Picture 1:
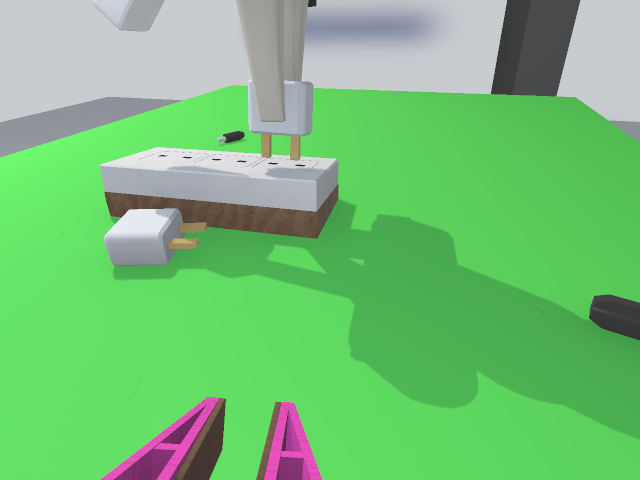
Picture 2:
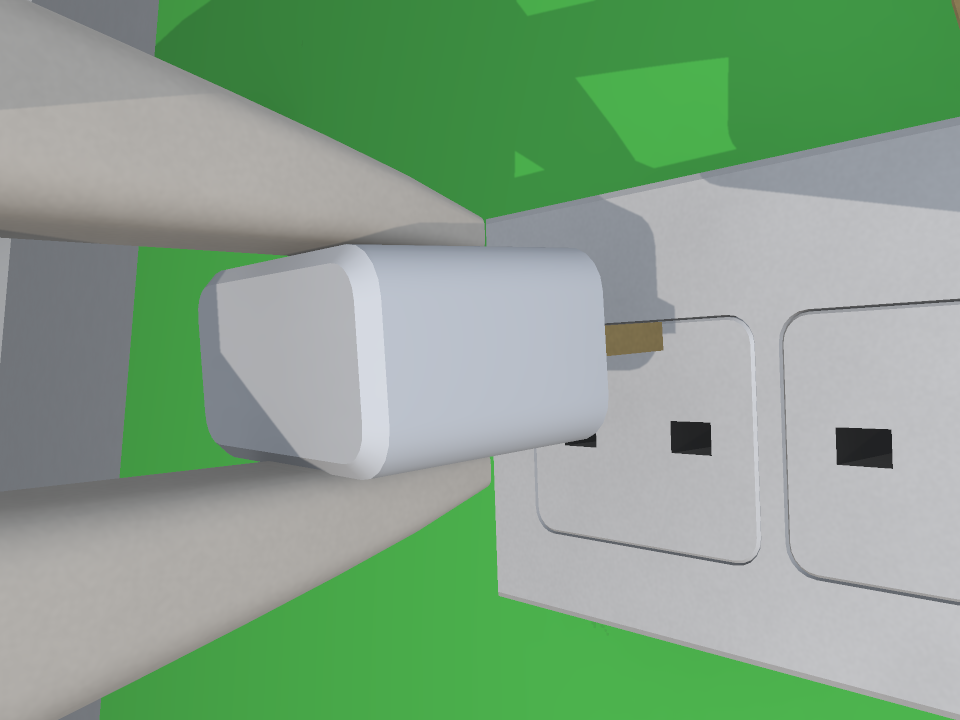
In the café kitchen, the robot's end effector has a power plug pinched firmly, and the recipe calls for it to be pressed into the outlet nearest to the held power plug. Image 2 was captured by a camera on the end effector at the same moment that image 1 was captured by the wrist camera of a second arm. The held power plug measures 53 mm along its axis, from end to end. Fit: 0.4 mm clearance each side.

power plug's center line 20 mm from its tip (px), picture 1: [280, 130]
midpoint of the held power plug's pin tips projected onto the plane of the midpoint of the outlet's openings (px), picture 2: [623, 338]
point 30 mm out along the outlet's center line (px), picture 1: [285, 124]
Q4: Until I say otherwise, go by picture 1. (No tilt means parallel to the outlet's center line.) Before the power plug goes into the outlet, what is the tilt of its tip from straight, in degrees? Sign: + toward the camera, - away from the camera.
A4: +2°
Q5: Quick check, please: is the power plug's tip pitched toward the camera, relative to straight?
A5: Yes
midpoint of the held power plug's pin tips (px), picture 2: [590, 338]
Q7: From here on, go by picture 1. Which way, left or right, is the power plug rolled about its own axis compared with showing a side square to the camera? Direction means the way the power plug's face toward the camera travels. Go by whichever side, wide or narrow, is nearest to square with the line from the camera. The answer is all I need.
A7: left
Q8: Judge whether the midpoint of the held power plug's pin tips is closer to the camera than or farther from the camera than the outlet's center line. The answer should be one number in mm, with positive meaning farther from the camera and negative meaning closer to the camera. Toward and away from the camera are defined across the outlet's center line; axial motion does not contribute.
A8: -14.7
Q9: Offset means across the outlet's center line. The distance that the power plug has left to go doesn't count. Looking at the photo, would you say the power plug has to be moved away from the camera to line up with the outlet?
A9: Yes
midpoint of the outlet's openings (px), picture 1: [286, 164]
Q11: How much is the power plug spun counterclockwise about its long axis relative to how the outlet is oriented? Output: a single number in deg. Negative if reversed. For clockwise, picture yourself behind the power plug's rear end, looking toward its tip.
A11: -1
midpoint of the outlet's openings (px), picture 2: [631, 434]
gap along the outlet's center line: 7.9 mm
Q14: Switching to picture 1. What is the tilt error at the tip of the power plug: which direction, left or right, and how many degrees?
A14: Left, 2°
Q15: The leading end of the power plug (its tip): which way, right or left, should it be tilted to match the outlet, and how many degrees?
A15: Right, 2°
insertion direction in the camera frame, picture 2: [0.76, -0.03, 0.65]
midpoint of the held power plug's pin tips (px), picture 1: [280, 158]
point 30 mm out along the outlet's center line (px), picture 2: [488, 453]
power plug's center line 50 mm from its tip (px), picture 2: [292, 362]
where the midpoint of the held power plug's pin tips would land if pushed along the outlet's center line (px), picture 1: [281, 169]
